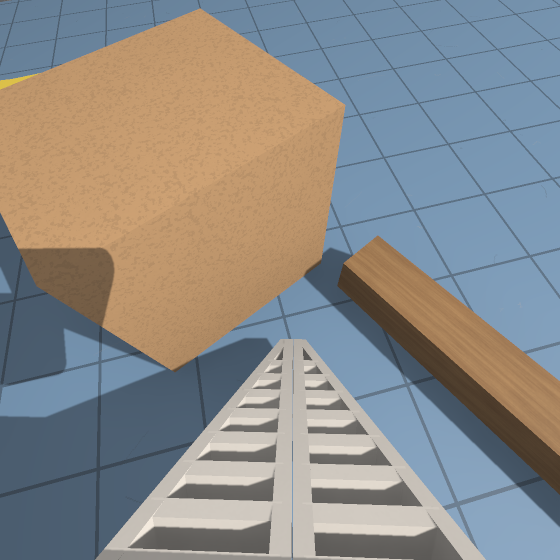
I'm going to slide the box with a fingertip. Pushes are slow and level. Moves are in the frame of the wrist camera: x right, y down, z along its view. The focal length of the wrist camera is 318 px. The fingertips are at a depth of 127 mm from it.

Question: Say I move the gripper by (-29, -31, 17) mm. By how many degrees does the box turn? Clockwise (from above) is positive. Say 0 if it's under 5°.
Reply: 0
